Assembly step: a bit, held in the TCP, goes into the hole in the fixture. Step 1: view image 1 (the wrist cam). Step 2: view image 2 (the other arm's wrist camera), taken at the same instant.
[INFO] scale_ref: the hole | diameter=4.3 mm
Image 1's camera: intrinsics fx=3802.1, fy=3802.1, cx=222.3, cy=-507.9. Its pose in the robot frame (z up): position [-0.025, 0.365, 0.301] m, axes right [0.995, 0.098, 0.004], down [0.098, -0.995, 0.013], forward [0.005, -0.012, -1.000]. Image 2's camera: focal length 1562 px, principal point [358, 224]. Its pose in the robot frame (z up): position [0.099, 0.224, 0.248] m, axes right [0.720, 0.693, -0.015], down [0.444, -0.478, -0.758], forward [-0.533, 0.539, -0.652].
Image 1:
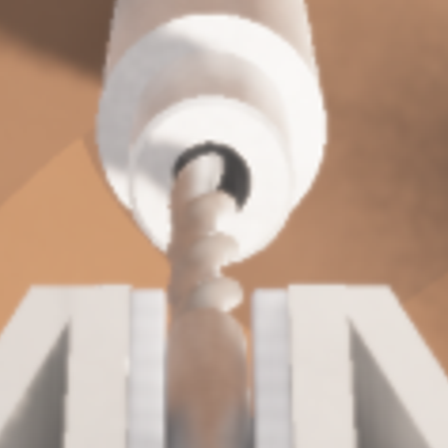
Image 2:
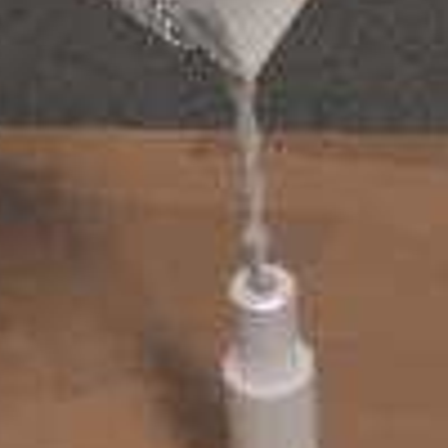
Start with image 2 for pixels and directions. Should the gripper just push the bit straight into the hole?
Yes. It's lined up and straight, so guide it straight in.
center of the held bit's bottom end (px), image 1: [201, 183]
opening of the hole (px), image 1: [211, 182]
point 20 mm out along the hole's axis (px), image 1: [211, 265]
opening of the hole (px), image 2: [261, 284]
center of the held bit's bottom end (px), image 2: [258, 281]
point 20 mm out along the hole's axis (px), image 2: [253, 170]
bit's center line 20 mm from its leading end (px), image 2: [248, 170]
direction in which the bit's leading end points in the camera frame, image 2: [0.02, 0.74, 0.67]
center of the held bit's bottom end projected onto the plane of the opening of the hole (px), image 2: [259, 282]
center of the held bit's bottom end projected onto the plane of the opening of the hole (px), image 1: [201, 182]
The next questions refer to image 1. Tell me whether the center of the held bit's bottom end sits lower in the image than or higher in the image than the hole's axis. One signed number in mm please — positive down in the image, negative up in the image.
0.0
